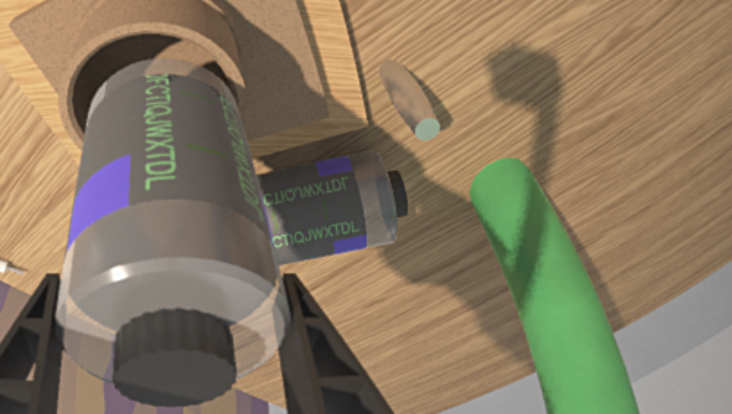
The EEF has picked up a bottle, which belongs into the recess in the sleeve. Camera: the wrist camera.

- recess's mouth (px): (152, 108)
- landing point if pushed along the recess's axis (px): (164, 118)

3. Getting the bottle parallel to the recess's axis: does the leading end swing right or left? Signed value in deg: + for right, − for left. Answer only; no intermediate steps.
+3
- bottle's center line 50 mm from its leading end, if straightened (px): (159, 204)

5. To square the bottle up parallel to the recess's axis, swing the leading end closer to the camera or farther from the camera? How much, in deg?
closer, 3°

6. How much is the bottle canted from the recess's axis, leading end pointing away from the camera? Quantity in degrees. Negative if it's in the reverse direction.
+3
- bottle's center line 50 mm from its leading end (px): (167, 199)
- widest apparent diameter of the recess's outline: 162 px
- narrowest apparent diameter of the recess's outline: 133 px

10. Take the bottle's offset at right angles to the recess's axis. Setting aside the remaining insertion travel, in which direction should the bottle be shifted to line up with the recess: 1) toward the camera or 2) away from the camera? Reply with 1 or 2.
1

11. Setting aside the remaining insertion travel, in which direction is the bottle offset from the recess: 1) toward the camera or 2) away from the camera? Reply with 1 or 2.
2
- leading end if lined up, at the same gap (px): (151, 114)
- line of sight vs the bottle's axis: 32°
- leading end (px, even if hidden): (163, 124)
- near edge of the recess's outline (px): (156, 35)
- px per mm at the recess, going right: 2.3
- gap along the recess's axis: 4.2 mm
